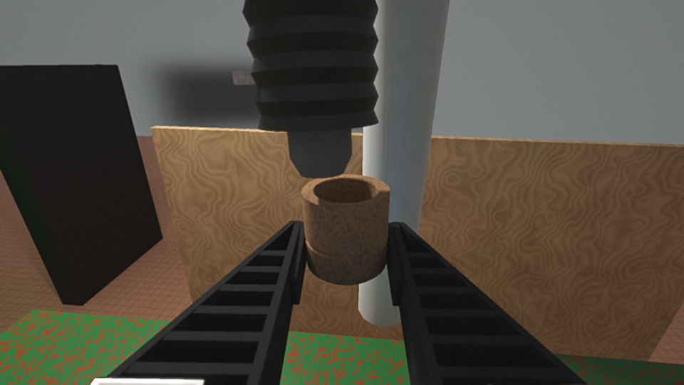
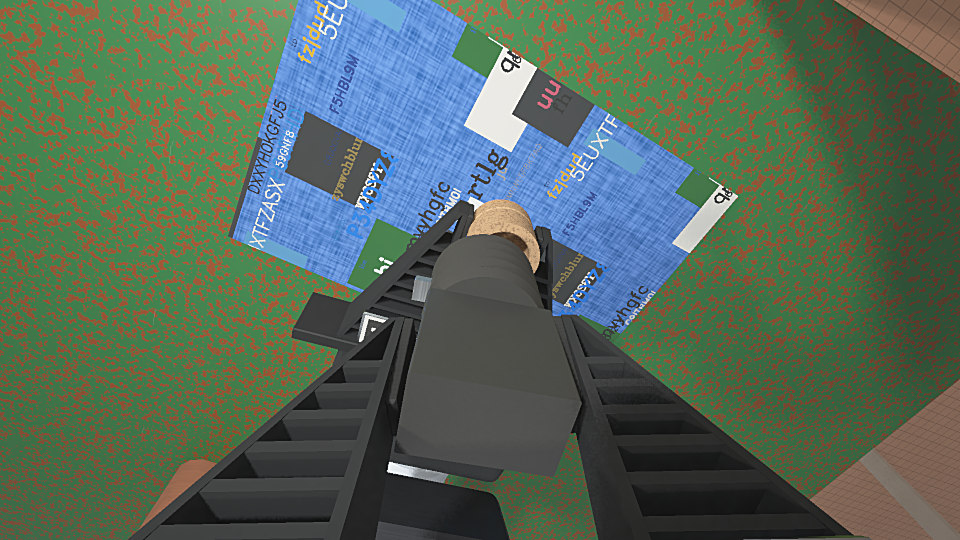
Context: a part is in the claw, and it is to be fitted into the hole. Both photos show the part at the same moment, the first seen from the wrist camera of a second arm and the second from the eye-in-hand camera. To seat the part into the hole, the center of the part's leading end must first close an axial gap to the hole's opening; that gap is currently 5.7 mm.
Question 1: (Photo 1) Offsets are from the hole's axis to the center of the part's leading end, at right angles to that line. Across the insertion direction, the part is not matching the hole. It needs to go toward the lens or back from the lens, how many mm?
Back from the lens, 2.3 mm.
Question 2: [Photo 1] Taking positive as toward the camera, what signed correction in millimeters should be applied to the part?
-2.3 mm
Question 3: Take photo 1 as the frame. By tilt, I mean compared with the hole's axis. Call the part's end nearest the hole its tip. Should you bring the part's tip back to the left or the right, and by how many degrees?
The left, 2°
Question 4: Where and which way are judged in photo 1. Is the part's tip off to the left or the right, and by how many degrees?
The right, 2°
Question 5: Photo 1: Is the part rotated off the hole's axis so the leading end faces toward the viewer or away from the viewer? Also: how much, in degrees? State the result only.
5 degrees toward
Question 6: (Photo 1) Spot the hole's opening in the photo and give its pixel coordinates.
x=345, y=189
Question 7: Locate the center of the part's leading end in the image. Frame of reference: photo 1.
x=322, y=172
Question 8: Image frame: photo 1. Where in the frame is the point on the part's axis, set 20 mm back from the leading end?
x=316, y=90
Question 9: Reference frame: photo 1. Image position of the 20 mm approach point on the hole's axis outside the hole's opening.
x=345, y=113
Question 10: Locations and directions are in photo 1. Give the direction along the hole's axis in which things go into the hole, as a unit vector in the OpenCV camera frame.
[0.01, 0.91, 0.40]
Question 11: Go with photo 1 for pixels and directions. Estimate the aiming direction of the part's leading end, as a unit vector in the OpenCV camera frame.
[0.04, 0.94, 0.33]
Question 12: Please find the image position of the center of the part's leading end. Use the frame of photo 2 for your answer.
x=482, y=266
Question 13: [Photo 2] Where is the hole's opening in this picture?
x=502, y=257
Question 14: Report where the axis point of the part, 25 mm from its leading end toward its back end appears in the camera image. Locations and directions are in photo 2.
x=483, y=303
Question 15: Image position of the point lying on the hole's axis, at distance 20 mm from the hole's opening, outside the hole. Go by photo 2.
x=506, y=288
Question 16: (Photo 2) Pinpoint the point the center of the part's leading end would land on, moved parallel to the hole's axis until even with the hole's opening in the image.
x=482, y=258
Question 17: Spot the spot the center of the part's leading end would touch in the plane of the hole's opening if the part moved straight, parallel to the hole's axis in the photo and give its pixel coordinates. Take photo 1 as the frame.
x=323, y=193
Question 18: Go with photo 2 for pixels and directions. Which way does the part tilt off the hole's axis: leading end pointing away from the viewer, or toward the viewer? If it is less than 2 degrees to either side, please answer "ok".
away
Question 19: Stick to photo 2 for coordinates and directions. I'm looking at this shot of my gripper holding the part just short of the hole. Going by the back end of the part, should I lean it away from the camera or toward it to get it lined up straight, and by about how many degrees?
Away from the camera, 5°
